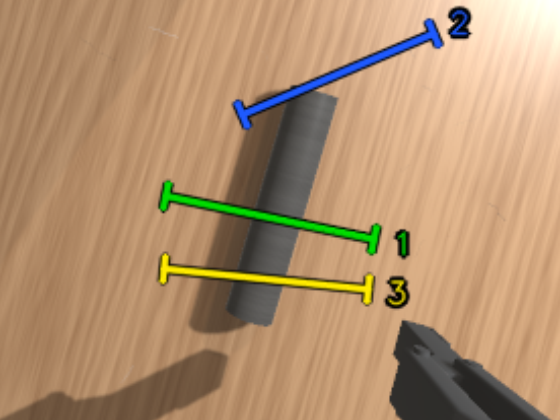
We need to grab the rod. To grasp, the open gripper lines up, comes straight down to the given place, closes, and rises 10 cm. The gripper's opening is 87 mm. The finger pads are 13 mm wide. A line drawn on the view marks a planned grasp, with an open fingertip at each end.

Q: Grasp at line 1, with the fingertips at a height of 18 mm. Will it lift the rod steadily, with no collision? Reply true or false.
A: false
